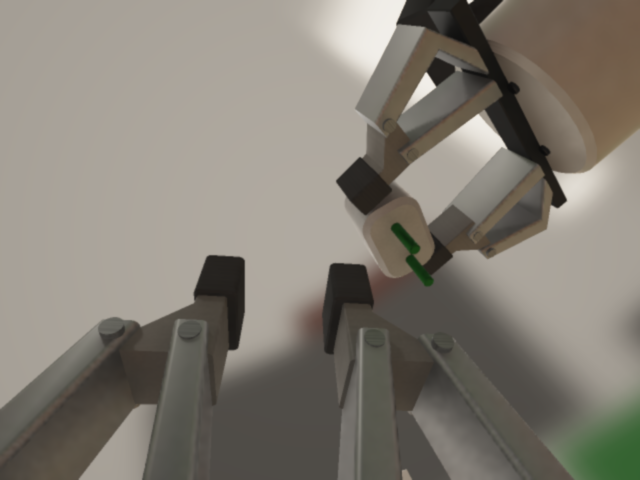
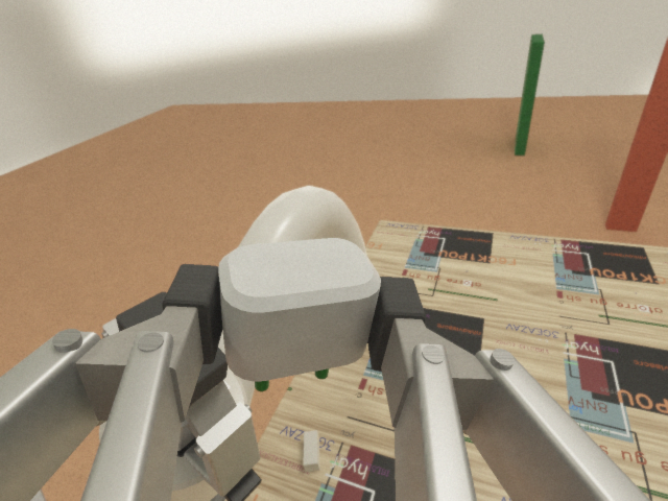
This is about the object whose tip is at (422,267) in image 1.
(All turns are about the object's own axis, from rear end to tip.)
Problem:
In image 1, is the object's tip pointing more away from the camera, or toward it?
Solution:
Toward
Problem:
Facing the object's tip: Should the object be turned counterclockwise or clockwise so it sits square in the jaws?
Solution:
Counterclockwise
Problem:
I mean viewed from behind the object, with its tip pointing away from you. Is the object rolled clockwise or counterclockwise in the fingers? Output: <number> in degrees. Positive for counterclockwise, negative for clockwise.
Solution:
16
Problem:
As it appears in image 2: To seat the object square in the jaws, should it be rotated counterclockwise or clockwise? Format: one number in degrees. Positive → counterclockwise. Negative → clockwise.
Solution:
-16
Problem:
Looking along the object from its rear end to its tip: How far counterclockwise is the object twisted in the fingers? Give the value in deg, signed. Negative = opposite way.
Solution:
16
